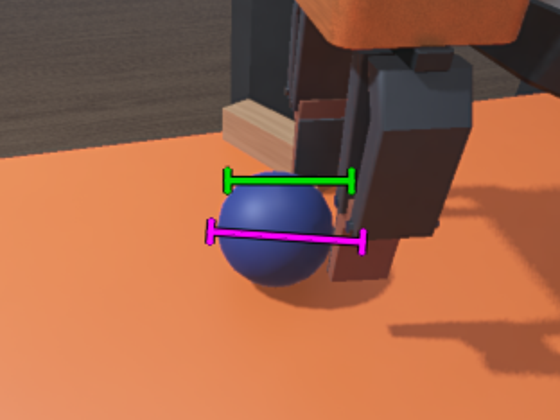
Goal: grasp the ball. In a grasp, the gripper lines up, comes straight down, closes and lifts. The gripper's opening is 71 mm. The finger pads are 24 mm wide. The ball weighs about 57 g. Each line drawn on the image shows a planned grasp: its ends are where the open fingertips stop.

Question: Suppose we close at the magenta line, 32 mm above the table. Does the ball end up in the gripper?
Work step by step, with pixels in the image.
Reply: Open fingertips: (210, 231) and (362, 242)
Way in: clear.
The fingers overlap it by 25 mm from their tips.
Width at the pads: 55 mm
Once gripped, the pads press on it about 10° from head-on.
Weight: about 57 g
Center of mass: (274, 228), 10 mm horizontally from the middle of where it's gripped
The pads can hold that.
Answer: Yes.
